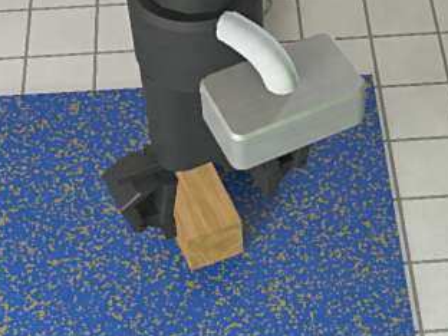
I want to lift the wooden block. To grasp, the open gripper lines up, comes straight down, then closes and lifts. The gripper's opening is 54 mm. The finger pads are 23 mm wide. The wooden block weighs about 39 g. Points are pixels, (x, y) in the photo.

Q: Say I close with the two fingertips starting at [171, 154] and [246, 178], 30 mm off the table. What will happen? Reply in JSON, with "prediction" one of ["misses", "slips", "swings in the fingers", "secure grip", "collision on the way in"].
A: {"prediction": "slips"}
